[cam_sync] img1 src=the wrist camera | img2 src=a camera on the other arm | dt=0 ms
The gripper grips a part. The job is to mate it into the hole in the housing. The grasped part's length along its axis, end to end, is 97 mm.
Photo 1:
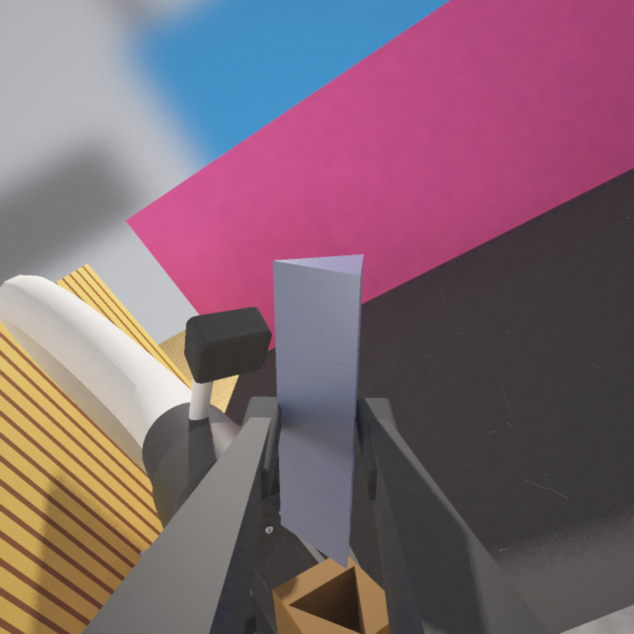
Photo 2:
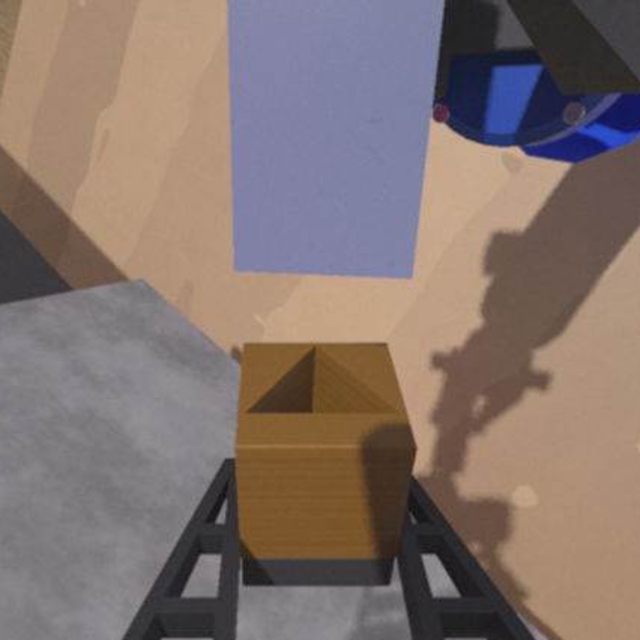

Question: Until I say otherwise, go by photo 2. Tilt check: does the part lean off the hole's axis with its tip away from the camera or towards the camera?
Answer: Towards
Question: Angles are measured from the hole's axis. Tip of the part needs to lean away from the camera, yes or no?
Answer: Yes
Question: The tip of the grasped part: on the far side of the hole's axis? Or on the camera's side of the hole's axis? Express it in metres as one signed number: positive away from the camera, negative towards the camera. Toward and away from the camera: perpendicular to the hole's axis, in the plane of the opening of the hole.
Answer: -0.0022
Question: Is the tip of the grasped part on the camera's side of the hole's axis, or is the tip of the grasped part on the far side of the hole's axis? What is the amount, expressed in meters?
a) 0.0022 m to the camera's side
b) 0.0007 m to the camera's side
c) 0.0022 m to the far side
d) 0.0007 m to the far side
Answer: a
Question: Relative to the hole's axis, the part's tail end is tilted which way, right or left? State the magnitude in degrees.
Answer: 1° left
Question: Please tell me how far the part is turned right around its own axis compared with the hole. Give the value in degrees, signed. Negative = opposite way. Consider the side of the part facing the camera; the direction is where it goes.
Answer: -10
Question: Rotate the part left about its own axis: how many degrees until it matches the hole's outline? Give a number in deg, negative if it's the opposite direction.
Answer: -10
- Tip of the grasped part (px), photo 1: (326, 530)
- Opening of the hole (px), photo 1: (335, 599)
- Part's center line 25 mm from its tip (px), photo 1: (327, 473)
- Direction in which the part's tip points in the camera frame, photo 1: [-0.01, 0.94, 0.34]
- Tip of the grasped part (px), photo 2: (326, 265)
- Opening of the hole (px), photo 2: (320, 387)
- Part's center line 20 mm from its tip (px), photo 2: (332, 134)
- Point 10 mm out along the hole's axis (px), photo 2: (322, 344)
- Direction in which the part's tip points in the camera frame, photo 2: [-0.01, 0.88, 0.47]
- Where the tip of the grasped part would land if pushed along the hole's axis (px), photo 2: (318, 393)
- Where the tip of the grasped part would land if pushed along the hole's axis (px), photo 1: (333, 595)
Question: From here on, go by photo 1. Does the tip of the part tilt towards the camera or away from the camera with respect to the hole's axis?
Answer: Away
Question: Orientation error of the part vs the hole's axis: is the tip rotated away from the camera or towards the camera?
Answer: Away
